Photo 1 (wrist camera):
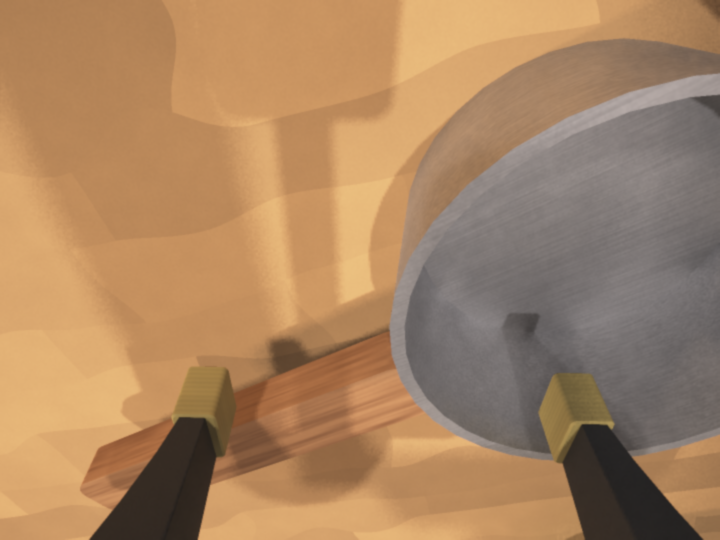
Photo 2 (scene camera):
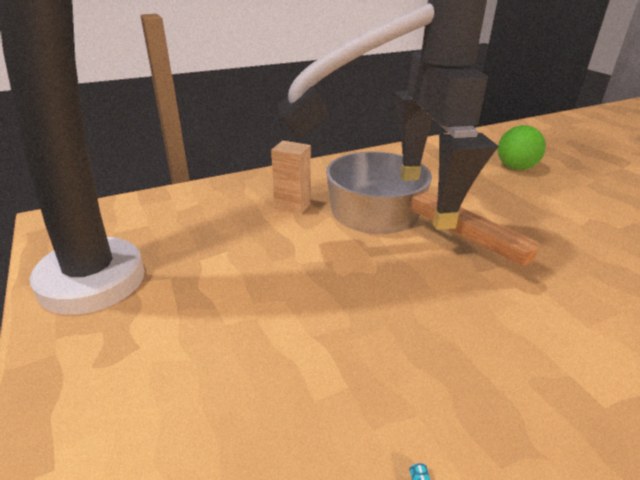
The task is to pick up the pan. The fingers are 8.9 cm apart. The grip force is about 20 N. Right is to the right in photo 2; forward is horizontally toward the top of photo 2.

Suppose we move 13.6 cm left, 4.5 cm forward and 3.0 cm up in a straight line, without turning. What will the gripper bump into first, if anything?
Nothing
